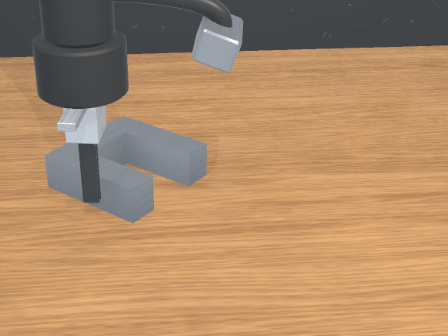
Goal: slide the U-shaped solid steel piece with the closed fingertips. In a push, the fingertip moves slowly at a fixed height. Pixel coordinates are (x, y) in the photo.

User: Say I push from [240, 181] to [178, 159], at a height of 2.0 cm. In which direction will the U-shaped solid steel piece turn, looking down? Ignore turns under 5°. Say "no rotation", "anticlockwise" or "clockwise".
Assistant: anticlockwise
